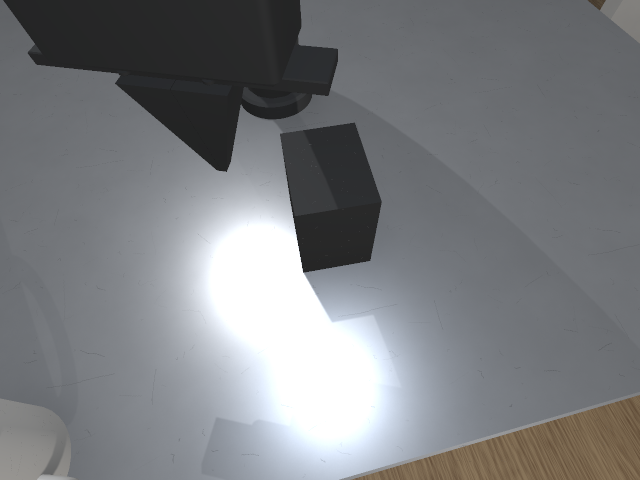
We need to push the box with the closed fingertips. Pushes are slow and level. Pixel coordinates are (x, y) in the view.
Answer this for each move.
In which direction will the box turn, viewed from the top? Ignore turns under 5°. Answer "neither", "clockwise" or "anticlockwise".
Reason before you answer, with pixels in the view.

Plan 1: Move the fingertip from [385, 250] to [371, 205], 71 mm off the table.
Center of mass: [327, 201]
Looking along the push, its line passes 28 mm right of the center of mass.
Pushing on the right turns it counterclockwise.
Answer: anticlockwise
